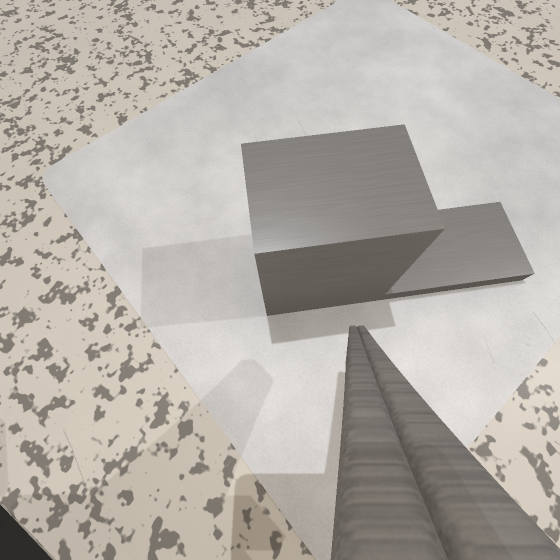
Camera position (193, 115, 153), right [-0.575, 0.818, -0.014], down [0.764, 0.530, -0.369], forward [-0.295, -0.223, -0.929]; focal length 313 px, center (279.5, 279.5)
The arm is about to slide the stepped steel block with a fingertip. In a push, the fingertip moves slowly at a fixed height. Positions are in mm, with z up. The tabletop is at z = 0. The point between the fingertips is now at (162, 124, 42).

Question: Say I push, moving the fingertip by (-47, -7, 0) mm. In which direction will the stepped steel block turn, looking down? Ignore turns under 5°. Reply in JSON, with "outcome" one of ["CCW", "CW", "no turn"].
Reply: {"outcome": "CCW"}

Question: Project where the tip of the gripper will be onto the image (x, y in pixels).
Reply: (398, 237)

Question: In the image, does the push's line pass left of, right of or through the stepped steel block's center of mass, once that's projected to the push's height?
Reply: Right of it
